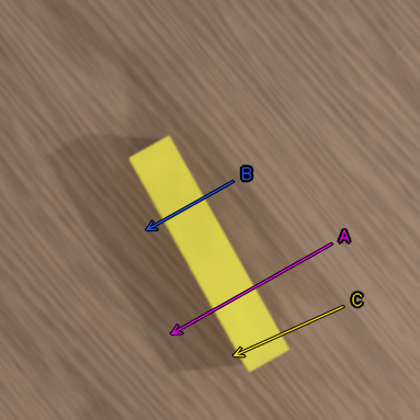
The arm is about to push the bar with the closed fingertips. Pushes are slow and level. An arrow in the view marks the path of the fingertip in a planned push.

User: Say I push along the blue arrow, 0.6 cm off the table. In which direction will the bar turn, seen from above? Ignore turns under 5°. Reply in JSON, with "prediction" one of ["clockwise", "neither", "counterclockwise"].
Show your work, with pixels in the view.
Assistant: The push goes from (233, 181) to (146, 229).
In the view, it goes mostly left.
The center of mass is at (207, 252).
The push's line passes above the center of mass.
Pushing left, above the center of mass, turns it counterclockwise.
Answer: {"prediction": "counterclockwise"}
